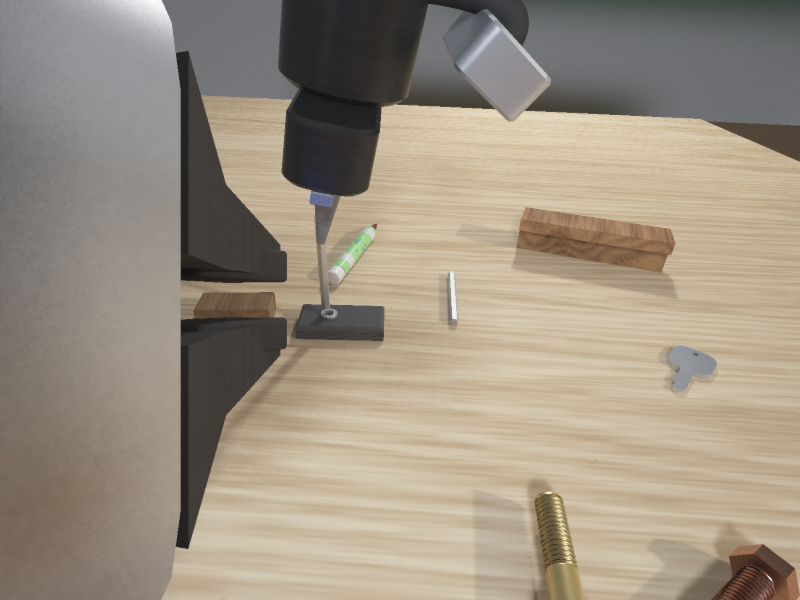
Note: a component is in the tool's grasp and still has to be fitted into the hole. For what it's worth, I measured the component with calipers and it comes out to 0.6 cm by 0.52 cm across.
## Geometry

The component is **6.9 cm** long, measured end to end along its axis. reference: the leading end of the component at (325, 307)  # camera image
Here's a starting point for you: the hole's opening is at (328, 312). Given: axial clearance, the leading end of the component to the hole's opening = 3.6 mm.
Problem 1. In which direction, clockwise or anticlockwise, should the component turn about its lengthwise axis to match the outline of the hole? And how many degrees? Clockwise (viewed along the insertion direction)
Unclear from this view: somewhere between 14° clockwise and 34° anticlockwise. I'd look again from closer, or from another side.
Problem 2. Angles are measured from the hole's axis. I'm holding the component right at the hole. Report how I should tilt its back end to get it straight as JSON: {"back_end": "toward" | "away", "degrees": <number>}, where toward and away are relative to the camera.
{"back_end": "away", "degrees": 8}
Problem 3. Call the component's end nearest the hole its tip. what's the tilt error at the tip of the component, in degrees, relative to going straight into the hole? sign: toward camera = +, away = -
-8°
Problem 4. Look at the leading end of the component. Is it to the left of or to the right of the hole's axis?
left
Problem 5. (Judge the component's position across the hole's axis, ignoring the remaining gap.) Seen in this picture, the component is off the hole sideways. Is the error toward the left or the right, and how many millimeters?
Toward the left, 2 mm
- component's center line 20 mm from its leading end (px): (324, 283)
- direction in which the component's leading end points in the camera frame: [-0.04, 0.76, 0.65]
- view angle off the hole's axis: 57°
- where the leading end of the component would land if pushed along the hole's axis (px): (326, 311)
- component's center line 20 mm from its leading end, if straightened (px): (324, 280)
